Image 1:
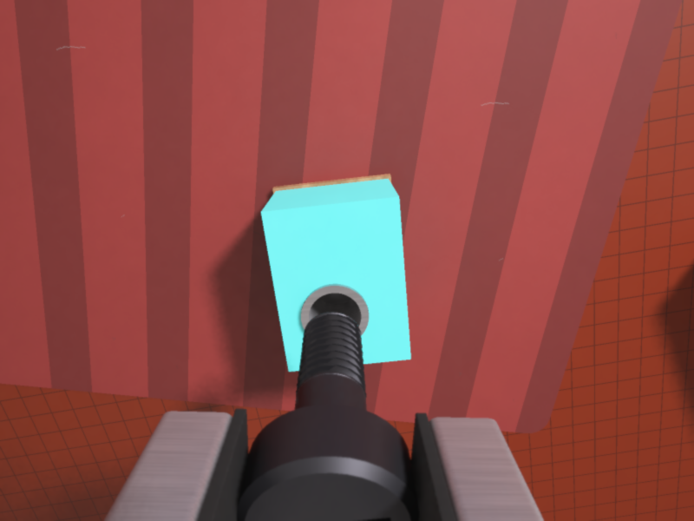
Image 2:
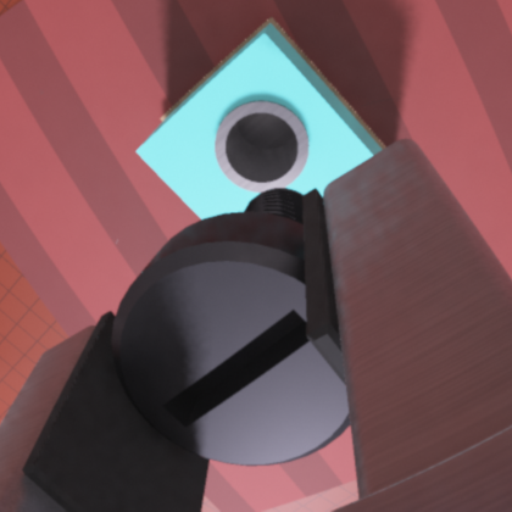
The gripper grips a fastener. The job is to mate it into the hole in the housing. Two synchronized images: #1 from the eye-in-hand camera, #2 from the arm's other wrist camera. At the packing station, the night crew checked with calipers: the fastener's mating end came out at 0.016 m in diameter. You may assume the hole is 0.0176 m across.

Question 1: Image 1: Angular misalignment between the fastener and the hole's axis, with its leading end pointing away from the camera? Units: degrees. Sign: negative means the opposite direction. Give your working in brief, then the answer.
Leading end at [332, 335]
50 mm back along its center line: [328, 504]
If it were straight, that would be at [327, 478]
The difference has a component of 28.1 px away from the camera
At about 4.62 px/mm, that's 28.1 / 4.62 = 6.1 mm
Its rear end leans asin(6.1 / 50) = 7° that way, so its leading end points towards the camera
Answer: -7

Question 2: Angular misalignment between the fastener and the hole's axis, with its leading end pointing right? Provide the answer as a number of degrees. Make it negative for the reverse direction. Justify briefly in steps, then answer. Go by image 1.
Leading end at [332, 335]
50 mm back along its center line: [328, 504]
If it were straight, that would be at [327, 478]
The difference has a component of 2.4 px right
At about 5.89 px/mm, that's 2.4 / 5.89 = 0.4 mm
Its rear end leans asin(0.4 / 50) = 0° that way
Answer: 0

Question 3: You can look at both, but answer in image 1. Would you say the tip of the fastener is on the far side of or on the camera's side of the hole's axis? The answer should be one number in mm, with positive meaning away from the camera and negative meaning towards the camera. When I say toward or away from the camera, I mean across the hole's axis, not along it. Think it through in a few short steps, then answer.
Image 1: leading end at [332, 335], hole at [335, 317]
Image 2: leading end at [282, 224], hole at [261, 148]
Let g be the gap along the axis, d the offset away from image 1's camera, and s the offset to the right in image 1
s ≈ -0.7 mm
In image 1 it looks 4.8 mm out along the axis: 0.44 g + 0.9 d = 4.8
In image 2 it looks 14.0 mm out along the axis: 0.28 g - 0.68 d + 0.67 s = 14.0
Solving: g = 29.5 mm, d = -9.1 mm
Answer: -9.1
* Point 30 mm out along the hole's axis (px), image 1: [333, 365]
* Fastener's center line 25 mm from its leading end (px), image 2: [267, 273]
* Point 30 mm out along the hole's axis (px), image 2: [253, 191]
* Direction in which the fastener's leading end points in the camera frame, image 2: [0.07, -0.20, 0.98]
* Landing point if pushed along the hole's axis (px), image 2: [284, 176]
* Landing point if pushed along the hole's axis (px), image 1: [333, 292]

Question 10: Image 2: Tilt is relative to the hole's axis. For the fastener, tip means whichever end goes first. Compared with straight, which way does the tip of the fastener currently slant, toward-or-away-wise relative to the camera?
Away from the camera

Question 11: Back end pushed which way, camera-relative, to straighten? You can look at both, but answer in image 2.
Away from the camera.
